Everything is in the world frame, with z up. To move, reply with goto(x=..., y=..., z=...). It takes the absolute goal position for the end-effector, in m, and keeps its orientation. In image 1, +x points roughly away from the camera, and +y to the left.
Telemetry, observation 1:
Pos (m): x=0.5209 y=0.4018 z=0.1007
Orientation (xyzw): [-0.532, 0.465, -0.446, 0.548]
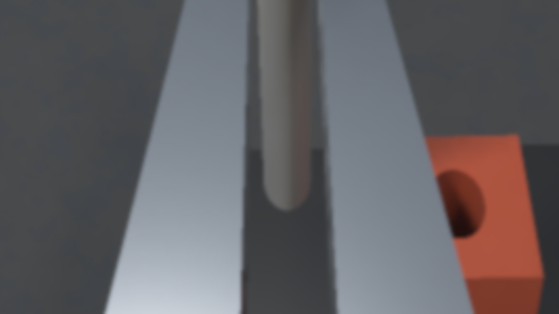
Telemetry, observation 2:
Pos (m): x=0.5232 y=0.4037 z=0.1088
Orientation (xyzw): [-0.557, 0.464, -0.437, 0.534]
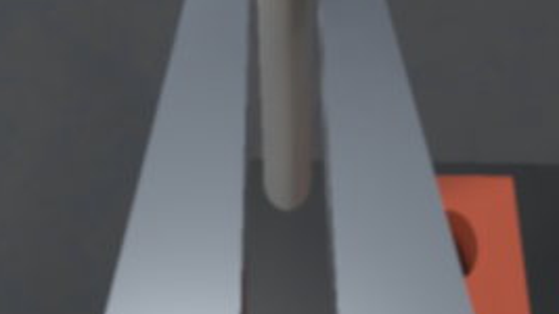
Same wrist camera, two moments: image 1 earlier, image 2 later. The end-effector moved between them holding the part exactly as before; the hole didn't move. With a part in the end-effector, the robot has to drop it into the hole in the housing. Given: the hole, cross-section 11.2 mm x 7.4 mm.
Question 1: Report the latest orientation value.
[-0.557, 0.464, -0.437, 0.534]
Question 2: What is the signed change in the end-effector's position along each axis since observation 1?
x=0.0023 y=0.0019 z=0.0081
